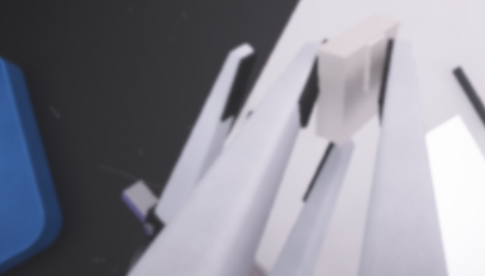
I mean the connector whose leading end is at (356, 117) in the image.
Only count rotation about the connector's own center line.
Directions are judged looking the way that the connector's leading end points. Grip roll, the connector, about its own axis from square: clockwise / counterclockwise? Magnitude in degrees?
26.0° clockwise

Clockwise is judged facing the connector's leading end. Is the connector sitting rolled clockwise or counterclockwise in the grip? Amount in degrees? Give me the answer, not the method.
26.0° counterclockwise

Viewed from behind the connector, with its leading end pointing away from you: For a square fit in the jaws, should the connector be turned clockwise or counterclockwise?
Counterclockwise
